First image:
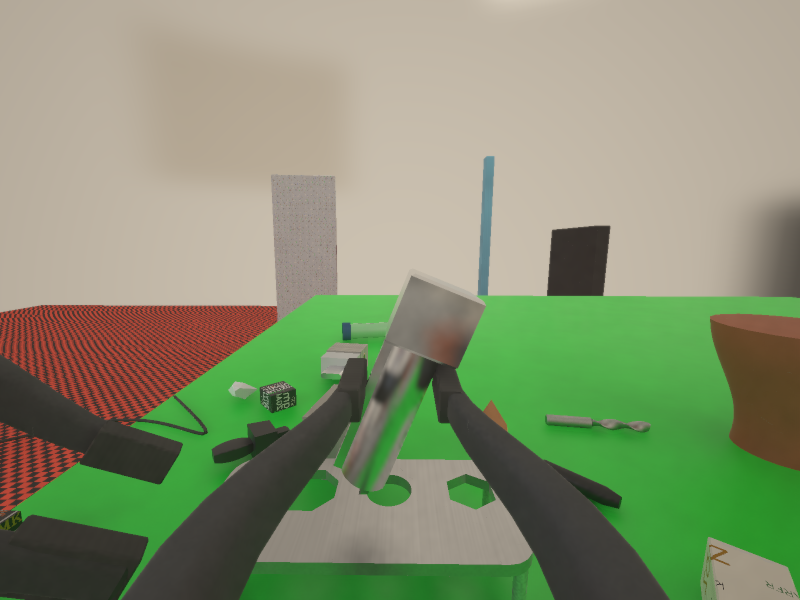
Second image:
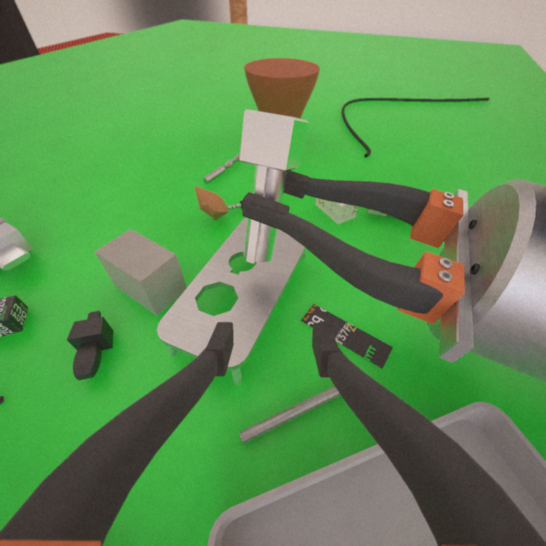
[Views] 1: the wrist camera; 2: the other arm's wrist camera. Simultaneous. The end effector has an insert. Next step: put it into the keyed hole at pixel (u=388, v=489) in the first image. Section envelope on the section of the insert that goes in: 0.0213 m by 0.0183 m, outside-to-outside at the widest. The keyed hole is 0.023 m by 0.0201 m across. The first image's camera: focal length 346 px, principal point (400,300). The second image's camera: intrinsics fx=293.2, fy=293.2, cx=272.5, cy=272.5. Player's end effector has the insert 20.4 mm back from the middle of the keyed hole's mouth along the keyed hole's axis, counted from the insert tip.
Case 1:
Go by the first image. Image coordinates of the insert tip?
(363,472)
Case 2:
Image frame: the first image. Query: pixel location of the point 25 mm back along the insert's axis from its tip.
(388,416)
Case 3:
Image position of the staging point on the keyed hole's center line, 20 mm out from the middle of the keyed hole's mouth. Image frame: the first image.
(389,447)
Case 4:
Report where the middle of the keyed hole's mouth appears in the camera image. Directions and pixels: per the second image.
(242,261)
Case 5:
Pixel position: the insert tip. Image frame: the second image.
(258,255)
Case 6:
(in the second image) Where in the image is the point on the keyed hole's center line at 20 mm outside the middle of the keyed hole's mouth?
(240,240)
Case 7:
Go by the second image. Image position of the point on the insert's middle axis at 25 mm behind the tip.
(263,217)
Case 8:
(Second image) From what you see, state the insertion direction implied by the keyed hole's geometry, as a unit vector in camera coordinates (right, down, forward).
[-0.01, 0.68, 0.74]
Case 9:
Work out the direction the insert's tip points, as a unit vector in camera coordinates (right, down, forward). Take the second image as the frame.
[-0.15, 0.88, 0.46]
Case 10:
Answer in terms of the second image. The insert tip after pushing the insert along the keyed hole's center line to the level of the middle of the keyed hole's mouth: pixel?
(259,277)
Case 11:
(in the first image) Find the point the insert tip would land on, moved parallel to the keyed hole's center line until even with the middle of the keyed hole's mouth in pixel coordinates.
(364,519)
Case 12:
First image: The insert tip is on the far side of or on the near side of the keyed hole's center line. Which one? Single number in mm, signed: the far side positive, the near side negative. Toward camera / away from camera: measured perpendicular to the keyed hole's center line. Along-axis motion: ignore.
-17
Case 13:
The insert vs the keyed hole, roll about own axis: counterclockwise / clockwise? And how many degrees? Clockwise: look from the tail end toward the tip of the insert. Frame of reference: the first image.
0°
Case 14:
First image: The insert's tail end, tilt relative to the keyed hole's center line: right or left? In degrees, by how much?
21° right
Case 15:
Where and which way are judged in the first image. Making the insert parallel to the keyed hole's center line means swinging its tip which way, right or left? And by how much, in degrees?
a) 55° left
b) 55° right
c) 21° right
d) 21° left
c
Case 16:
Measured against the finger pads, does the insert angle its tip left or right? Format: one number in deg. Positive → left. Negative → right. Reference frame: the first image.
22
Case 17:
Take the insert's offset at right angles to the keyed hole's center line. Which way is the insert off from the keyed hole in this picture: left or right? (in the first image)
left
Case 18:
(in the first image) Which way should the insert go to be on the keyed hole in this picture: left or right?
right
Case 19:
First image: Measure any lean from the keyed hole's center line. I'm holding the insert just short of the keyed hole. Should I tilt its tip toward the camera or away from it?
Toward the camera.
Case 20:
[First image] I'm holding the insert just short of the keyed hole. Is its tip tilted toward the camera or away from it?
Away from the camera.
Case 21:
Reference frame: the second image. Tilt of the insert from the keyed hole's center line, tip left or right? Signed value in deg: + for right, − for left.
-10
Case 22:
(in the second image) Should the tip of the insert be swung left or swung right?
It should be swung right.
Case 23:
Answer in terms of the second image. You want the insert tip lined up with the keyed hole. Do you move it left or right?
Left
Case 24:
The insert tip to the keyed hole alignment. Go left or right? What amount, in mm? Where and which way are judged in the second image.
11 mm left
